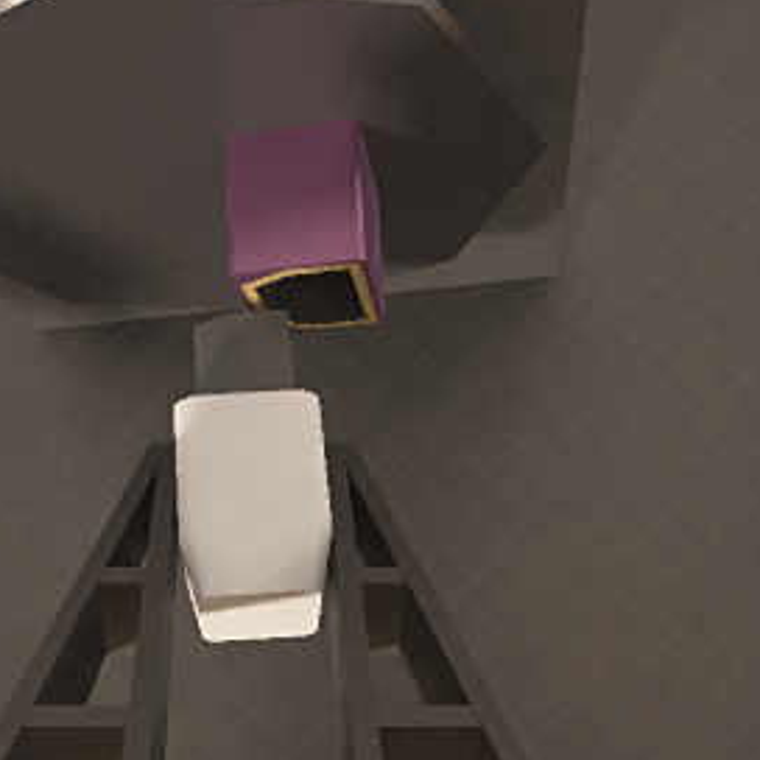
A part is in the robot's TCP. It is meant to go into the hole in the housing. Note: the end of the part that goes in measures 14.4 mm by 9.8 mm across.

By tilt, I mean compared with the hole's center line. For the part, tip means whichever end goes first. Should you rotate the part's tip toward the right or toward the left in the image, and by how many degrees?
Toward the right, 3°

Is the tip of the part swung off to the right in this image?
No.

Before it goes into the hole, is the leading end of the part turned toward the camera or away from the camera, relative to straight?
away

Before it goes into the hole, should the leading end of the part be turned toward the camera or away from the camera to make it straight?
toward

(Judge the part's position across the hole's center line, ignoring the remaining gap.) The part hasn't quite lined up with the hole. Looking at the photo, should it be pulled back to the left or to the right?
It should be pulled back to the right.

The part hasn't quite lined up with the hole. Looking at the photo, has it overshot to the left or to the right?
It has overshot to the left.

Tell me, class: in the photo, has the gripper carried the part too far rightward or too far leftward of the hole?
It has carried it too far leftward.

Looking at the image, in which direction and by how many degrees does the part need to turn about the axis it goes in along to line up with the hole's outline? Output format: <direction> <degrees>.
counterclockwise 13

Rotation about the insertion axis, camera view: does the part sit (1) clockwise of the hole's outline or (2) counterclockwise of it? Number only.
1

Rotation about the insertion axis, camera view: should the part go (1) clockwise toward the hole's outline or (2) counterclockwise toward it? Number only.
2

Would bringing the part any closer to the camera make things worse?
No

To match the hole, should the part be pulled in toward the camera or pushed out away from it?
Pulled in

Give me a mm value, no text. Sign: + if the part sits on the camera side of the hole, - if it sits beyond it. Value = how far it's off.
-5.6
